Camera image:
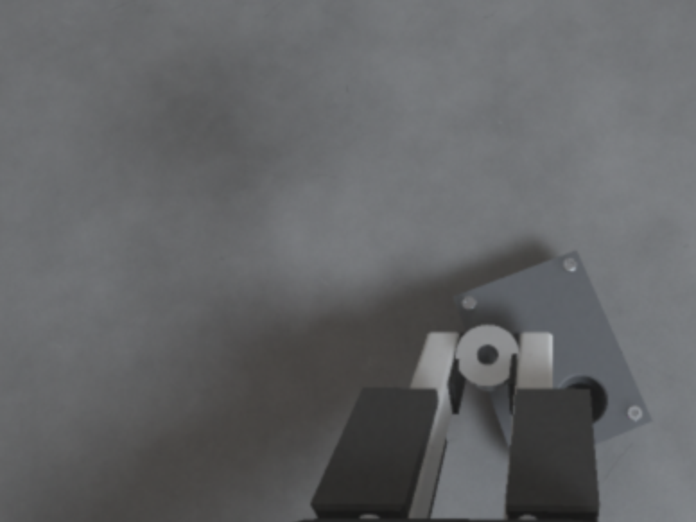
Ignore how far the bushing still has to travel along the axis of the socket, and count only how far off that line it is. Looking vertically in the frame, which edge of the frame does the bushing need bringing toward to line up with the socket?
The bottom edge

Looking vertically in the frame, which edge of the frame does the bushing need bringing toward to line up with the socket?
The bottom edge

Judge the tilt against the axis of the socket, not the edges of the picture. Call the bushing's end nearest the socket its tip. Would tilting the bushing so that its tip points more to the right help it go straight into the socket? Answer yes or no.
yes

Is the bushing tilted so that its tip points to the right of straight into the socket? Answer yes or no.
no

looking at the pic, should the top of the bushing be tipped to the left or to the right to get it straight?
left

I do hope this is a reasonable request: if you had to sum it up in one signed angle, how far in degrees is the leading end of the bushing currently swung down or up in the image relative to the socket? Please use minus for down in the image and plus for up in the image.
-2.9°

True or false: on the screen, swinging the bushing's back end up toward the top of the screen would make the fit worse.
True

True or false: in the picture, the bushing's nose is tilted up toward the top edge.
False

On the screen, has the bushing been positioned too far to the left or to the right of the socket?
It has been positioned too far to the left.
